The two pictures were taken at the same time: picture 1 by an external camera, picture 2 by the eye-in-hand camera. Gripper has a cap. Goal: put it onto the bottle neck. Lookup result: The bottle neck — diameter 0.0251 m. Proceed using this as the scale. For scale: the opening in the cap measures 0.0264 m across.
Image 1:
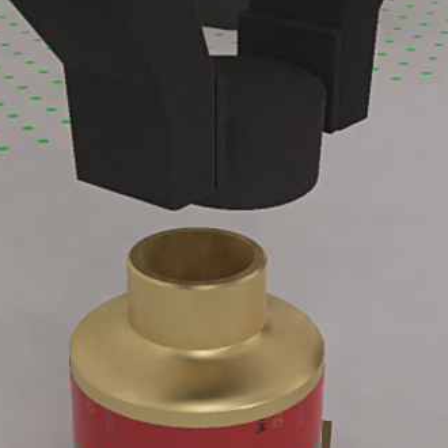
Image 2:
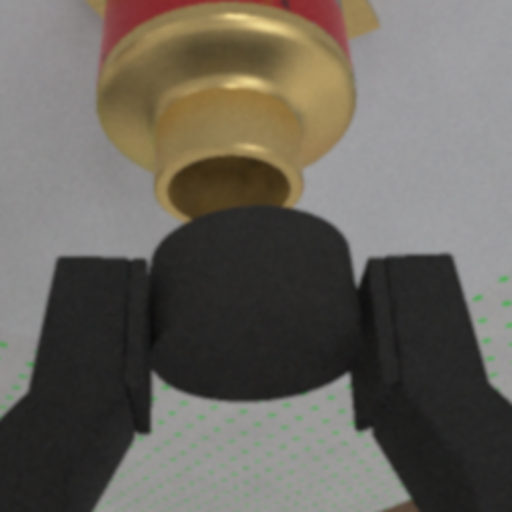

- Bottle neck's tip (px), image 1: [196, 255]
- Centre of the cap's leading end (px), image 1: [230, 170]
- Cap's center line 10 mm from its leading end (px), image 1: [234, 115]
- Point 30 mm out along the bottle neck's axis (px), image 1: [196, 94]
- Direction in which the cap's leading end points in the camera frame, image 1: [-0.03, 0.89, 0.46]
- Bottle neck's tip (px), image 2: [228, 192]
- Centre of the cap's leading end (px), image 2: [250, 265]
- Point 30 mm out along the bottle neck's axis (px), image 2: [233, 359]
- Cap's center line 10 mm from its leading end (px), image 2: [255, 325]
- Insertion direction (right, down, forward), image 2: [-0.01, -0.77, 0.63]
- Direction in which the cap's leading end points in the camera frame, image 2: [-0.04, -0.72, 0.69]
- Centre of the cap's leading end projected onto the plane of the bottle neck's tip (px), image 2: [246, 158]
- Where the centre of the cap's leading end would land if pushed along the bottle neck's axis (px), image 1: [229, 274]

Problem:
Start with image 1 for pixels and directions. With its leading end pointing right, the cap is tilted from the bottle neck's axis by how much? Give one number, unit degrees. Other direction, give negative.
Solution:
-2

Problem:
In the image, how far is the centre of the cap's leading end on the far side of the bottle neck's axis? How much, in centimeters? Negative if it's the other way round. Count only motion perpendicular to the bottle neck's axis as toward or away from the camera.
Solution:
-0.8

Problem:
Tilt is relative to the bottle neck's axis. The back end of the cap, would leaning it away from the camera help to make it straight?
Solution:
Yes

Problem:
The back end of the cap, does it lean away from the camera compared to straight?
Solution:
No

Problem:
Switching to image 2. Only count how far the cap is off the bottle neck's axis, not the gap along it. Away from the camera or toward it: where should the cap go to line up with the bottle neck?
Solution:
Away from it

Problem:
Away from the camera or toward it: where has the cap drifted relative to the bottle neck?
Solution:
Toward it
